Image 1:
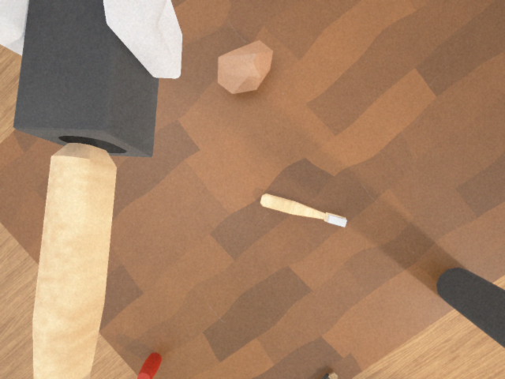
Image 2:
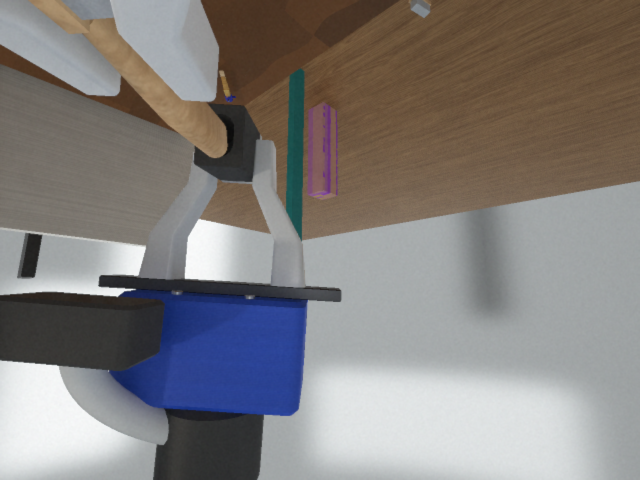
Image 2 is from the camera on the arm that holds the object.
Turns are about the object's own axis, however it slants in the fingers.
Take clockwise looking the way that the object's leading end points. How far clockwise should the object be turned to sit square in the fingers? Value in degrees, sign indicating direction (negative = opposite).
7.6

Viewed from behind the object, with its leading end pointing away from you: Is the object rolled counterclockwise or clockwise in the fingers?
counterclockwise

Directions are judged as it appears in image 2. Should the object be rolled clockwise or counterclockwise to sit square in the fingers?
clockwise

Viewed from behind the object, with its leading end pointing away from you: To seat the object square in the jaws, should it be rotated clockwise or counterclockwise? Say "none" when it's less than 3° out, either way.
clockwise
